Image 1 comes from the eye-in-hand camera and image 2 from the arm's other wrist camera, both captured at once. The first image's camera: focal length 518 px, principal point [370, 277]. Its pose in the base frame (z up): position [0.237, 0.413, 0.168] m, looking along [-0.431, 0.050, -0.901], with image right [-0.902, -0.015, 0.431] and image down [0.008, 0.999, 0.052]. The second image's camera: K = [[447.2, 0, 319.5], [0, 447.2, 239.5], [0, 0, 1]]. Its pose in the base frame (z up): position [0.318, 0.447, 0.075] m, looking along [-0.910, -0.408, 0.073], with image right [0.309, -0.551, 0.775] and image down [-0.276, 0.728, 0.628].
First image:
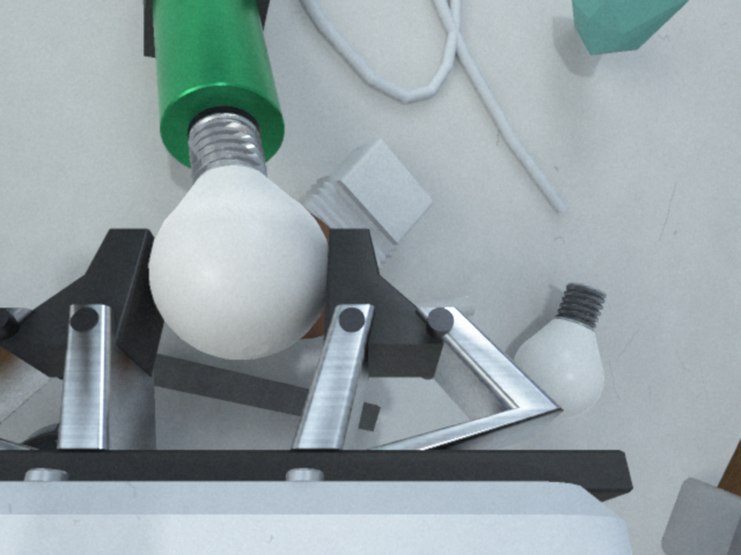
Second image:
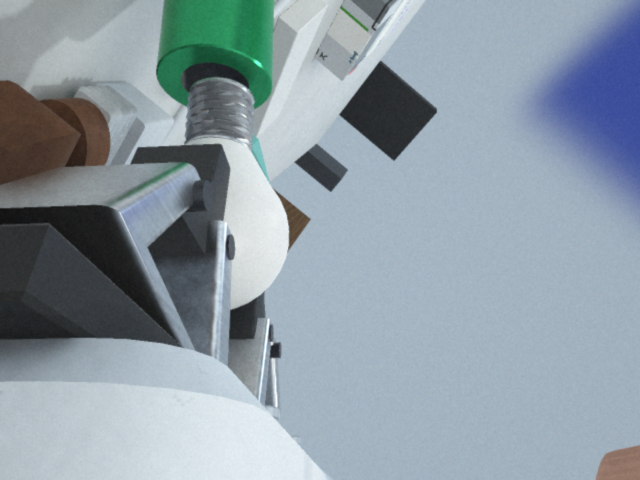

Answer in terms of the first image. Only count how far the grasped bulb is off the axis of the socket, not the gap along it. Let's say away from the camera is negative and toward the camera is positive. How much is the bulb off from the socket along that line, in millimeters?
+1.8 mm

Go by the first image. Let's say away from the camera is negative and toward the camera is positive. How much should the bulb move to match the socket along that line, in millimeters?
-1.8 mm
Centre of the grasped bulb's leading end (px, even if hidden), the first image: [224, 138]
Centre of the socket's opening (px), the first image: [224, 134]
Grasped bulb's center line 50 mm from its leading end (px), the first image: [251, 322]
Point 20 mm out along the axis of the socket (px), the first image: [234, 196]
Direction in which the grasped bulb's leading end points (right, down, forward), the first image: [-0.24, -0.84, 0.49]
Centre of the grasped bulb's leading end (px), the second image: [221, 95]
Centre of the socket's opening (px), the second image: [215, 84]
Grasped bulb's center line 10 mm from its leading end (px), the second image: [219, 130]
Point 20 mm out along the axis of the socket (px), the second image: [211, 153]
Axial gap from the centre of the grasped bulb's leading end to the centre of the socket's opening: 3.4 mm
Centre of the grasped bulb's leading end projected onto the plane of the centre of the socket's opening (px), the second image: [222, 84]
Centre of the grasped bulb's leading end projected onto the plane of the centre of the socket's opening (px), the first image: [223, 128]
